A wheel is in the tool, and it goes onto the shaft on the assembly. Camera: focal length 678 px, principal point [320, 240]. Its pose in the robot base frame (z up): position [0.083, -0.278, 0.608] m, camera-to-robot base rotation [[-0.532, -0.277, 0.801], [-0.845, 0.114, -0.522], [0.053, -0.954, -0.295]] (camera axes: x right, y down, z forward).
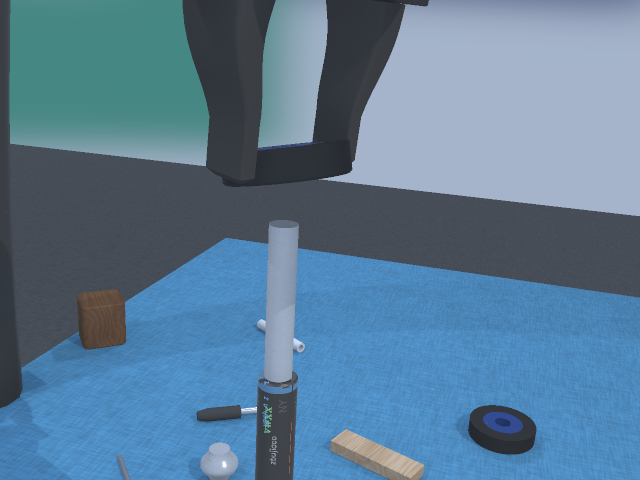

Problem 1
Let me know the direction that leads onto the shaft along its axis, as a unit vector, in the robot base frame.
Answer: [0.00, 0.00, -1.00]

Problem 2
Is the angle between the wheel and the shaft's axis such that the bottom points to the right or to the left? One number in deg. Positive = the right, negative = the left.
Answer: 9

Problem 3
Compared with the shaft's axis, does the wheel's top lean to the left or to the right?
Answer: Left

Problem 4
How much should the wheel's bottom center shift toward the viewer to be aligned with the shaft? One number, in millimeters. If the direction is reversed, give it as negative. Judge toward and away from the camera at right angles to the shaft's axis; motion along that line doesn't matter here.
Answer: 9.8

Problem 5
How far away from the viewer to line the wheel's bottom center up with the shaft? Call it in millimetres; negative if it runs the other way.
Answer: -9.8

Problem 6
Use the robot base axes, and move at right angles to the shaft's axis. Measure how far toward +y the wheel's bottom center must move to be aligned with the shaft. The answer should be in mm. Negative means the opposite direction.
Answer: 5.6

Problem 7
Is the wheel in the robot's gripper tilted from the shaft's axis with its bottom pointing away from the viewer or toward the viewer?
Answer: Toward

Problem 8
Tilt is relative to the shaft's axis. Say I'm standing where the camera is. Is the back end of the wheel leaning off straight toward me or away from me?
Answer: Away

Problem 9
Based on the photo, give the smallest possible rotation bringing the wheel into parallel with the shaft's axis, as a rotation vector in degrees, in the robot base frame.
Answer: [4, -11, 0]
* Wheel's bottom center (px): [287, 178]
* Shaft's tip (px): [283, 224]
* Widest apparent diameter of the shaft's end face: 30 px
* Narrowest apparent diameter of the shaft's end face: 8 px
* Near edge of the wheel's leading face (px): [286, 183]
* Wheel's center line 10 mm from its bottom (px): [284, 148]
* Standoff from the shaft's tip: 13.4 mm
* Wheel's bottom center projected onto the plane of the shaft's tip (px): [286, 216]
